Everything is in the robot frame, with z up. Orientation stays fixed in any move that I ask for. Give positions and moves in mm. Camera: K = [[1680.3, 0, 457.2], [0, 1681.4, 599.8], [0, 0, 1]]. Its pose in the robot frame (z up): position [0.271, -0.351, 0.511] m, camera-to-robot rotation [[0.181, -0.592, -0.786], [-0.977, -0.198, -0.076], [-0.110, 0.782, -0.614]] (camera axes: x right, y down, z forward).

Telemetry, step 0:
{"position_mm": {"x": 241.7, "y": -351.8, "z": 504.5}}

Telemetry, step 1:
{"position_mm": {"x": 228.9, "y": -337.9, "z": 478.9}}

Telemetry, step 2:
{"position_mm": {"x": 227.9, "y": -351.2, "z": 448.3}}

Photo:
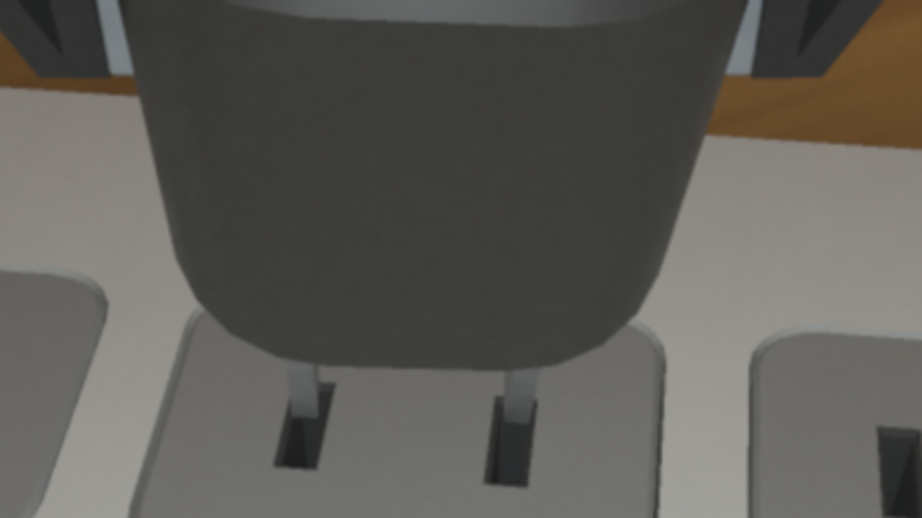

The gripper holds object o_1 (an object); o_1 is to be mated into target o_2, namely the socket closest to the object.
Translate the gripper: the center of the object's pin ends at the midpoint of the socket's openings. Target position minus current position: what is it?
{"x": -2.6, "y": -0.5, "z": 2.3}
